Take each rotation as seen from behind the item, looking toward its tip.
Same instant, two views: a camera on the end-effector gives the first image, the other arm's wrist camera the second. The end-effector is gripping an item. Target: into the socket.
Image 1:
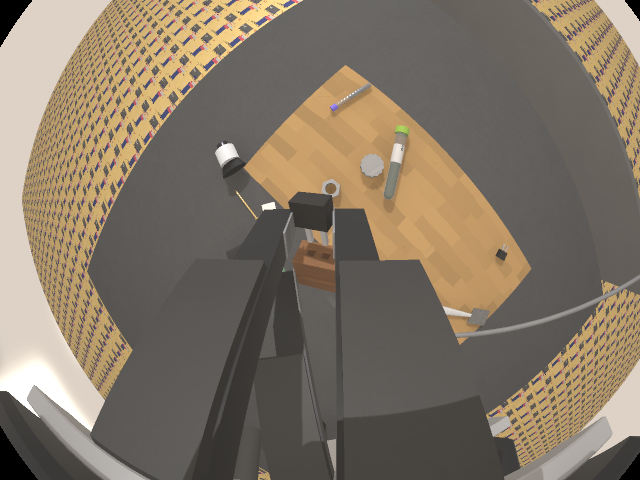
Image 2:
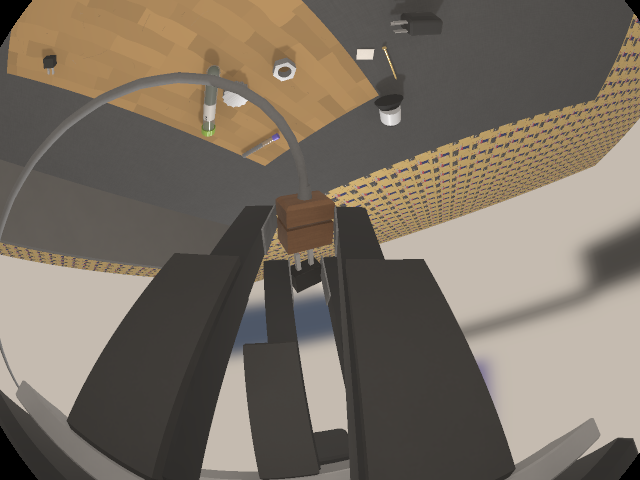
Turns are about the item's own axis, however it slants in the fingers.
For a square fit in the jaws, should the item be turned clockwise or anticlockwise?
Anticlockwise

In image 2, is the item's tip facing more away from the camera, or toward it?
Toward

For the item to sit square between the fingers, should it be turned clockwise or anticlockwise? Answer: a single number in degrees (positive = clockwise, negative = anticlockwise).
-21.9
